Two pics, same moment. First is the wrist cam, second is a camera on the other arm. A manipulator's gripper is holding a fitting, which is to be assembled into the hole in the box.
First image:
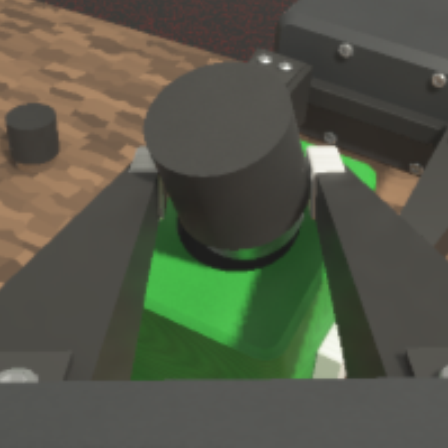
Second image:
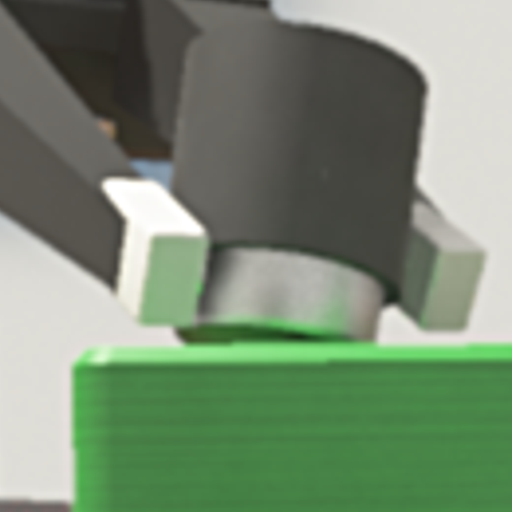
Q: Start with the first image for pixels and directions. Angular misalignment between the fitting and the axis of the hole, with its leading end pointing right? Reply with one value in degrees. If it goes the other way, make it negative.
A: +9.4
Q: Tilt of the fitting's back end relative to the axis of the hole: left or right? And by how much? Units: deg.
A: Left, 9.4 degrees
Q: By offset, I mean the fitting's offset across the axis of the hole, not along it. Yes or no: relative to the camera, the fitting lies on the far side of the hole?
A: No
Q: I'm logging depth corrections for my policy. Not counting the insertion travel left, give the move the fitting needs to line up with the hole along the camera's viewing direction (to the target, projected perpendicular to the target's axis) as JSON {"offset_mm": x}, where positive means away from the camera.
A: {"offset_mm": 1}
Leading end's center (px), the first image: (250, 214)
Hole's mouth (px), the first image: (238, 219)
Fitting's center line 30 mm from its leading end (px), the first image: (220, 128)
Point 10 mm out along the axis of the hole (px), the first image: (236, 192)
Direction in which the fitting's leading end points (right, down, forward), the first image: [0.19, 0.64, 0.75]
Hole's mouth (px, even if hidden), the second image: (296, 375)
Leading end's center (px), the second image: (272, 349)
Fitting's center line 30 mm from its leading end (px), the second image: (304, 105)
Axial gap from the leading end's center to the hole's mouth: 3 mm
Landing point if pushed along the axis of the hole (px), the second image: (272, 375)
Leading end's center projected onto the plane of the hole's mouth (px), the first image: (250, 222)
